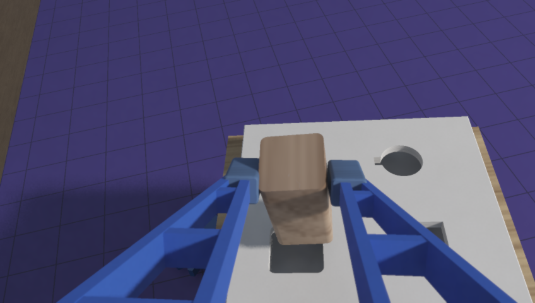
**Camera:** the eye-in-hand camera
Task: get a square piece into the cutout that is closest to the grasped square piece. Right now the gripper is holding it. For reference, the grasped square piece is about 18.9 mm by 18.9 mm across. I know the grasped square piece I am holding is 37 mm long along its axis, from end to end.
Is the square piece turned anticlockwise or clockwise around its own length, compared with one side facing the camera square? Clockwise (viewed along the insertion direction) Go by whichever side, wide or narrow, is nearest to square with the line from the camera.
clockwise
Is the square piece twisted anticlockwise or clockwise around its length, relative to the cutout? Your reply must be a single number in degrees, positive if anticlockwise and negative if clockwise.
-1
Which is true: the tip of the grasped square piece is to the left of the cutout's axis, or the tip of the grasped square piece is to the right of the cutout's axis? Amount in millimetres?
right, 4.0 mm
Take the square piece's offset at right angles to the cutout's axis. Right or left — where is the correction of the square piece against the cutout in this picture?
Left
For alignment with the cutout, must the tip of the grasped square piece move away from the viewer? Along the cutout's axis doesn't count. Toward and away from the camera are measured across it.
no
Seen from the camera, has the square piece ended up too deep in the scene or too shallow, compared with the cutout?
Too deep
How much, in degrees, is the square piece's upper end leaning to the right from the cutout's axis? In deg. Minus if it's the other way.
-4
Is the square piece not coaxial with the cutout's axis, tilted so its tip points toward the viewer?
no
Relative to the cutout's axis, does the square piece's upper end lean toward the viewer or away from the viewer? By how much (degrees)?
toward, 8°
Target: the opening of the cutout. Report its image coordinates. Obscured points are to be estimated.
(296, 248)
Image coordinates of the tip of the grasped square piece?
(304, 218)
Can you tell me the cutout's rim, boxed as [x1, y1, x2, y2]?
[268, 225, 324, 273]
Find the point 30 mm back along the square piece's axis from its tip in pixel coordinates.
(294, 174)
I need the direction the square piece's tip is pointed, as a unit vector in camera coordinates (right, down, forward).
[0.17, 0.56, 0.81]
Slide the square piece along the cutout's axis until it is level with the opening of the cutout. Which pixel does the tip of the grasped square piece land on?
(306, 235)
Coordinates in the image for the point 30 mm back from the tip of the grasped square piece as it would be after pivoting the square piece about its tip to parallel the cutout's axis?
(301, 163)
